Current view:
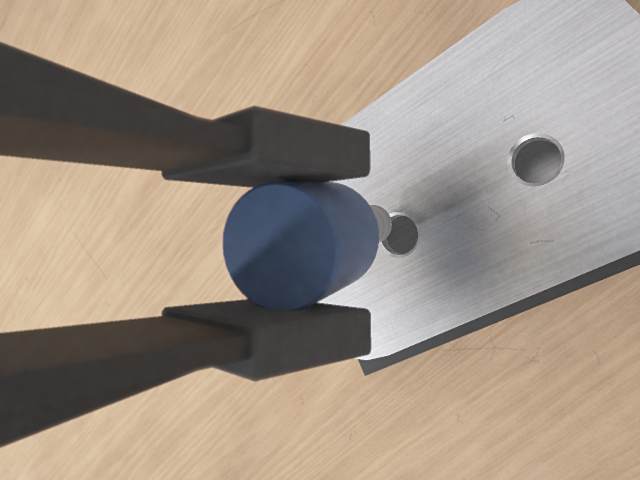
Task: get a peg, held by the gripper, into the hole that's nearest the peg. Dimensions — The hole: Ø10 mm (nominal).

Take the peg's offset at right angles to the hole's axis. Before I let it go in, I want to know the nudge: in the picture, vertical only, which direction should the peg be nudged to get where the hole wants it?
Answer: Down
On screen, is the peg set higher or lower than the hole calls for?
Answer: higher
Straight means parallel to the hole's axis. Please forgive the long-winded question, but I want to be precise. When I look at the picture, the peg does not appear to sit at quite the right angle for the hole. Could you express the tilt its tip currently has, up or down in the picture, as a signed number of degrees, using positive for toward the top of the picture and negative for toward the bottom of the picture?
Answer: +6°
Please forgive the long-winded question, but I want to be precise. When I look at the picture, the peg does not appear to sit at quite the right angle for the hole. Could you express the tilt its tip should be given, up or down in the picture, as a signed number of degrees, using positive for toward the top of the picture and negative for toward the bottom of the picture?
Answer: -6°
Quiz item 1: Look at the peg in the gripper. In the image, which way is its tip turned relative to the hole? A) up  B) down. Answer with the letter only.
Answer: A
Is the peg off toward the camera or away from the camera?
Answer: away from the camera
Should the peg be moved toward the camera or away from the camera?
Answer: toward the camera
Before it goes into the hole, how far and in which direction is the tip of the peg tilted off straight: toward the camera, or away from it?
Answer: 8° away from the camera
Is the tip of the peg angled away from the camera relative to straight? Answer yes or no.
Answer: yes
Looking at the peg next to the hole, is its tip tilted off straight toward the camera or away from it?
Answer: Its tip is tilted off away from the camera.
